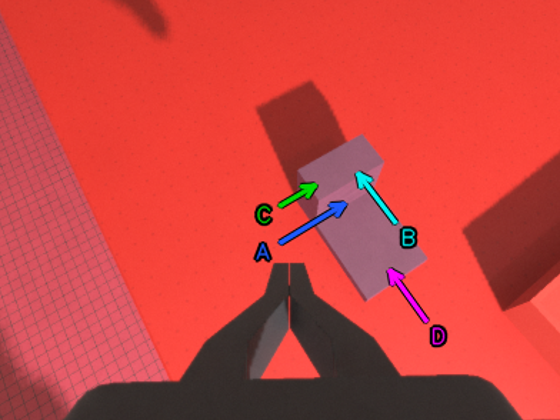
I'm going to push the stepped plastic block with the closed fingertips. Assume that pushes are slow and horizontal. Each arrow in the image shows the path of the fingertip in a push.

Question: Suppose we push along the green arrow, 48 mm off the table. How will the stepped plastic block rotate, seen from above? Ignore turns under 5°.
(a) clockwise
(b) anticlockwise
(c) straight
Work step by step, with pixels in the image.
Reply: The push goes from (280, 205) to (314, 185).
In the image, it goes mostly right.
The center of mass is at (348, 203). Projected to the push's height, it's at (352, 188).
The push's line passes above the center of mass.
Pushing right, above the center of mass, turns it clockwise.
Answer: a
